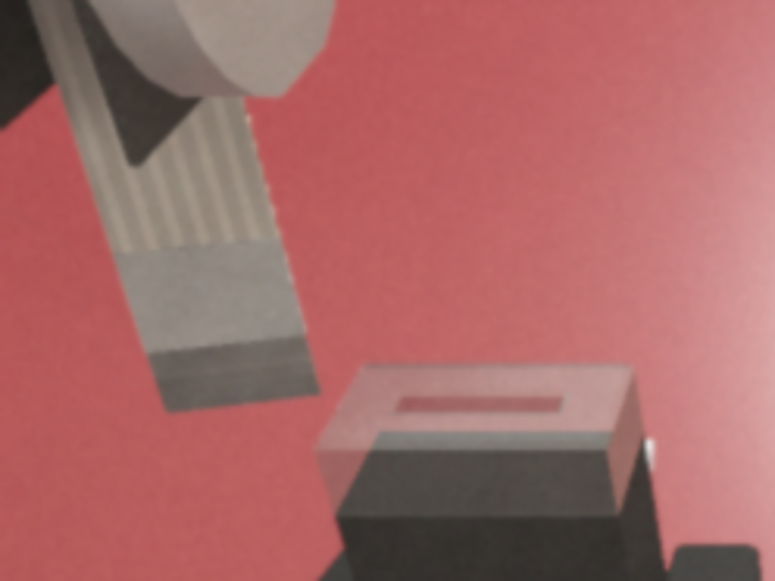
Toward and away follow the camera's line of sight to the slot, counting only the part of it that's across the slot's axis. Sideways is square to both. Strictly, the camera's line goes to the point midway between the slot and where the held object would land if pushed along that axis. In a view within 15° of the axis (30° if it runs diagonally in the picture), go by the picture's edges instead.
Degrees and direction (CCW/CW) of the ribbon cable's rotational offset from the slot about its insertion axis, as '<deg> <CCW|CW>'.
15 CCW
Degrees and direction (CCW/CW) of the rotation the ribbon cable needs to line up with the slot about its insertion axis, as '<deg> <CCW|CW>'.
15 CW
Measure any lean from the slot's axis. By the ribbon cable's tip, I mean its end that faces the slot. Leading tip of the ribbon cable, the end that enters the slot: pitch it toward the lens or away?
Away
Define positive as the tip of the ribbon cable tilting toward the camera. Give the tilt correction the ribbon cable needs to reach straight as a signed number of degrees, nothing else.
-3
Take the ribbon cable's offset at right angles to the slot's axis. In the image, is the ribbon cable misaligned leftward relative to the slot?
Yes
